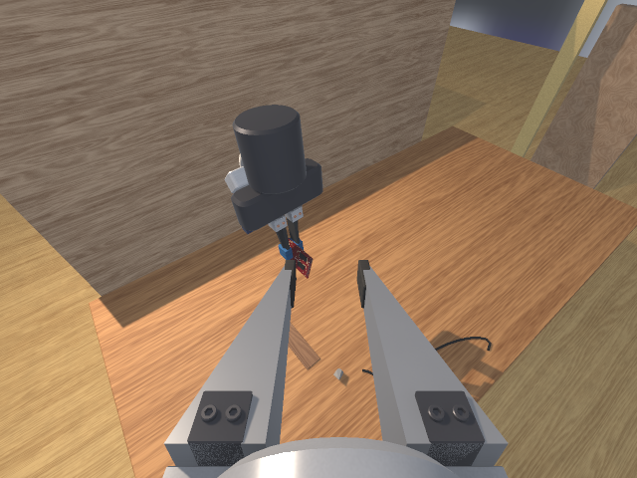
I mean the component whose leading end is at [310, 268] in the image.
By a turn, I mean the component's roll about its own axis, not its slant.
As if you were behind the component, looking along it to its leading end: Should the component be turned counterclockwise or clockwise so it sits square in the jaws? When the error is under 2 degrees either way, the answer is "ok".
clockwise
